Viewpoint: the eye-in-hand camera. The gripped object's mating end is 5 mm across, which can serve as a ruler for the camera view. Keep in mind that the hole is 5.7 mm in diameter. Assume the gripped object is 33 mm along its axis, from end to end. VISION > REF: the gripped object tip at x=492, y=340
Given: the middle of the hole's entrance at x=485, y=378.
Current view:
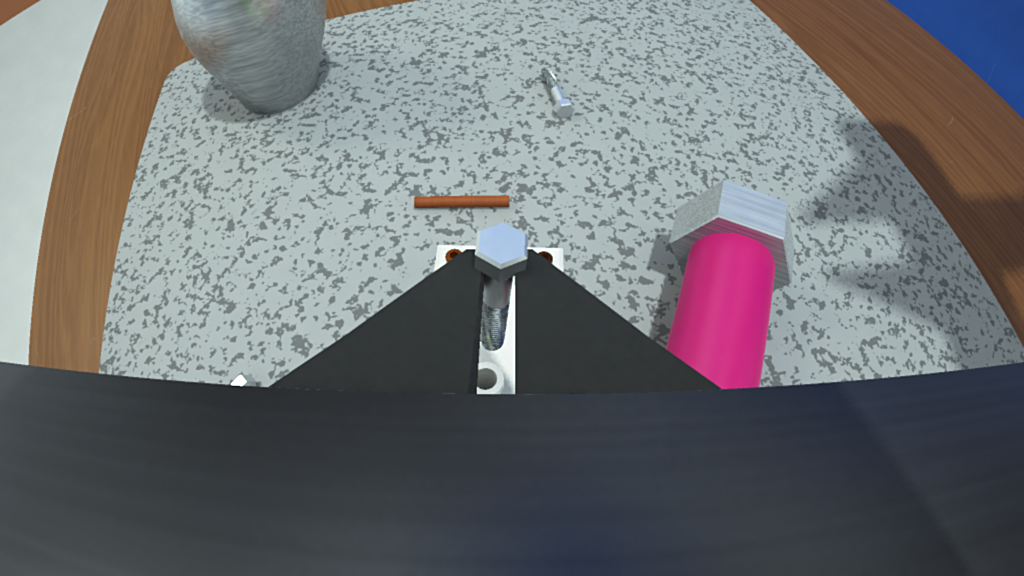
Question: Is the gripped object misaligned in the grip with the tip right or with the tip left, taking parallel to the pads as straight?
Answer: left
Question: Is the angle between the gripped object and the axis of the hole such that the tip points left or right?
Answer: left
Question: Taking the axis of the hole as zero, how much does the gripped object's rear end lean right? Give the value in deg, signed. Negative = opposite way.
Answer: +5
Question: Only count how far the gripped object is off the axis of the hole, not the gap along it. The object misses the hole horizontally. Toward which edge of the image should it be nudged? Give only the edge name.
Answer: left
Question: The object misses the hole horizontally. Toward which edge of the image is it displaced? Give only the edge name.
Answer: right
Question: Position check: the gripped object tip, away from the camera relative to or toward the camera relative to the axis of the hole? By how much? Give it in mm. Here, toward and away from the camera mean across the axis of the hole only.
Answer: 1.6 mm toward
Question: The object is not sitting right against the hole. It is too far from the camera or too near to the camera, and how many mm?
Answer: Too near to the camera, by 1.6 mm.
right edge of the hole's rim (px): x=497, y=377
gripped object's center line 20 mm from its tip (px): x=497, y=287
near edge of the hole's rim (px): x=486, y=389
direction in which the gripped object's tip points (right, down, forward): [-0.08, 0.53, 0.85]
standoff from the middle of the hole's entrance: 23.3 mm
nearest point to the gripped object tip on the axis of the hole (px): x=479, y=334
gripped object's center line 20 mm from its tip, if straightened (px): x=487, y=287
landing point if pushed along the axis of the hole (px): x=495, y=383
